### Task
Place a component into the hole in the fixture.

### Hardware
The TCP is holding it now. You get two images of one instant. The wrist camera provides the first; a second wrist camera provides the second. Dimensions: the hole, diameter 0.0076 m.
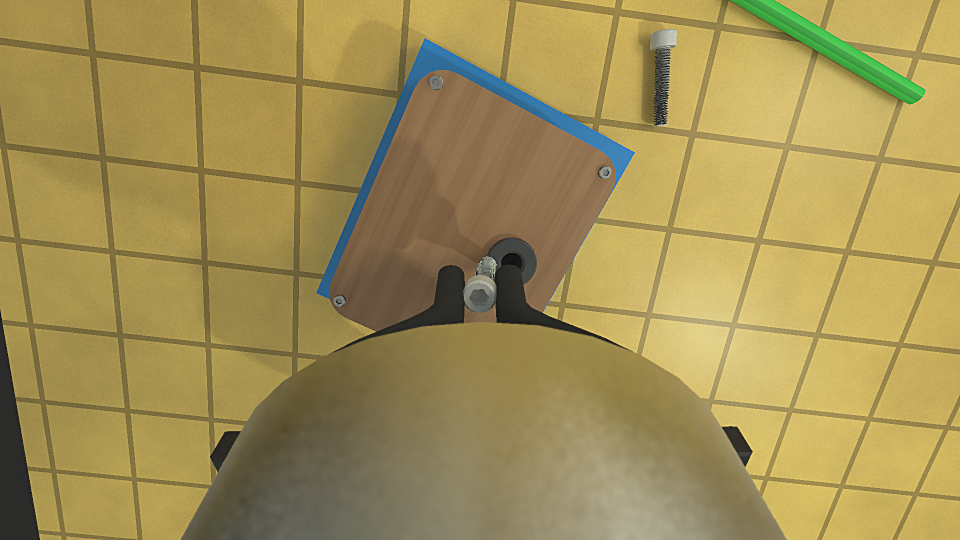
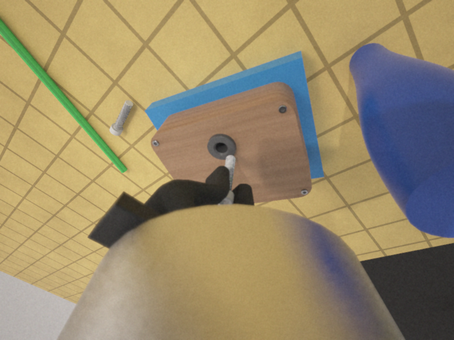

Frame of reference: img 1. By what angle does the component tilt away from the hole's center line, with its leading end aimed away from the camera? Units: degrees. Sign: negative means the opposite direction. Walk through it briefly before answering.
If it were straight, the component would be seen about 15° from end-on
It's seen about 15° from end-on
Its tail end leans 15 - 15 = 0°
So: 0
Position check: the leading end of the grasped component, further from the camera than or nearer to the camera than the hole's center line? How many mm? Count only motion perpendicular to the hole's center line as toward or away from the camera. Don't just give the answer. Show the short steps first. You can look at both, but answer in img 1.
Img 1: leading end at (487, 264), hole at (511, 264)
Img 2: leading end at (230, 158), hole at (221, 148)
Let g be the gap along the axis, d the offset away from img 1's camera, and s the offset to the right in img 1
s ≈ -8.2 mm
In img 1 it looks -2.1 mm out along the axis: 0.27 g + 0.96 d + 0.1 s = -2.1
In img 2 it looks 3.7 mm out along the axis: 0.61 g - 0.76 d - 0.2 s = 3.7
Solving: g = 1.3 mm, d = -1.7 mm
So: Nearer, 1.7 mm
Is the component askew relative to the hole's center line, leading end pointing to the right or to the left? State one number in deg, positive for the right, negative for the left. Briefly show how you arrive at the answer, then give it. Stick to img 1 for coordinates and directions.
Leading end at (487, 264)
30 mm back along its center line: (480, 292)
If it were straight, that would be at (489, 293)
The difference has a component of 9.3 px to the left
At about 3.62 px/mm, that's 9.3 / 3.62 = 2.6 mm
Its tail end leans asin(2.6 / 30) = 5° that way, so its leading end points to the right
So: 5
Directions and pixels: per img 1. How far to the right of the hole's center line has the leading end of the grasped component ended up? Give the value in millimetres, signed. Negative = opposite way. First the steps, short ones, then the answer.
Leading end at (487, 264), hole at (511, 264)
Gap along the axis ≈ 1.2 mm
Pushed straight in, it lands at (487, 263)
Its miss has a component of 23.9 px to the left
Scale that way ≈ 2.9 px/mm
Offset = 23.9 / 2.9 = 8.2 mm
So: -8.2
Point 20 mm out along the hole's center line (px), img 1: (516, 281)
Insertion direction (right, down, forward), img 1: [0.00, -0.26, 0.96]
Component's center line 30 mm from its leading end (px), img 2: (224, 196)
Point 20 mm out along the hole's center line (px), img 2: (213, 170)
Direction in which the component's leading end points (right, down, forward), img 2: [0.11, -0.71, 0.70]
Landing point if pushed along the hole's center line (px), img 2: (231, 157)
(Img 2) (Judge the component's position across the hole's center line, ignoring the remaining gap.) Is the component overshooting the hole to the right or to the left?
right
